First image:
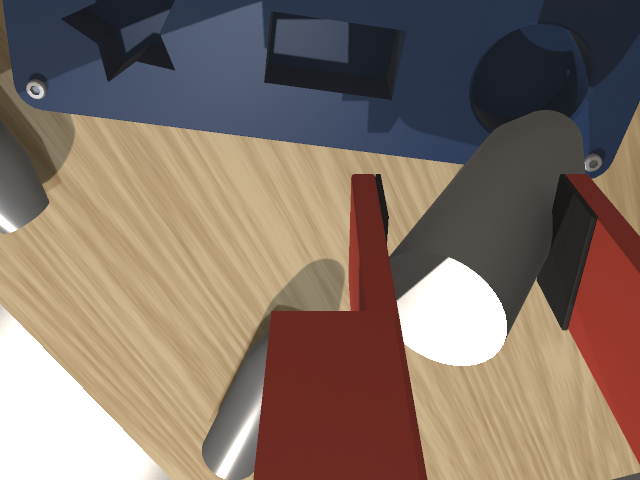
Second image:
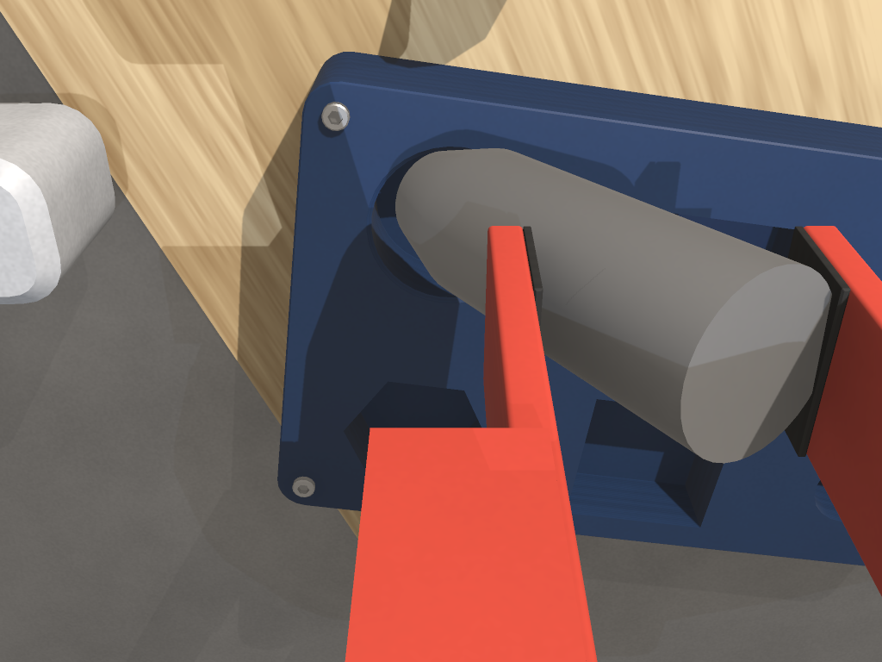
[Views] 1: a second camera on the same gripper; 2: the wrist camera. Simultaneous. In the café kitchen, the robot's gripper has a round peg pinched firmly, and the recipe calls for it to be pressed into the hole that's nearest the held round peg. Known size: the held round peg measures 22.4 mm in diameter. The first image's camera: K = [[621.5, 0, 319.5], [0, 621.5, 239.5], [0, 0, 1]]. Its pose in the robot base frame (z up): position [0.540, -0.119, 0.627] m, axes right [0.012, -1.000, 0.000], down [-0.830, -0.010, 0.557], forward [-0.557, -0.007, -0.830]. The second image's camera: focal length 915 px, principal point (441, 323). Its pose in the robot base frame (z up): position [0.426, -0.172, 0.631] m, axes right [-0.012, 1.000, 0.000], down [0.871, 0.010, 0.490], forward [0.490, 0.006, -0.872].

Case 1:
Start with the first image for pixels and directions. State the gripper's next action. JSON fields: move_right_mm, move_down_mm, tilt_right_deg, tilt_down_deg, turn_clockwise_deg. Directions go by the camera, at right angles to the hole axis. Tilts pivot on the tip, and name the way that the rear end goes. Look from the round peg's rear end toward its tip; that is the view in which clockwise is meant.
{"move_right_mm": -2.1, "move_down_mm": -9.5, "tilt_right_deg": 31, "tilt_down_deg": -3, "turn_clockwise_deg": 0}
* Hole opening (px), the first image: (532, 85)
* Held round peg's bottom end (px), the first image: (546, 142)
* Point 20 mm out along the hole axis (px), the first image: (559, 119)
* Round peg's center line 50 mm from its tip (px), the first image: (469, 261)
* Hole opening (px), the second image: (451, 228)
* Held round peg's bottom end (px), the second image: (438, 199)
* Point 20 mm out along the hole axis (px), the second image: (452, 280)
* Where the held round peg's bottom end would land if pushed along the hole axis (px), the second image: (438, 176)
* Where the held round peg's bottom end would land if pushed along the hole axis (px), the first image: (533, 123)
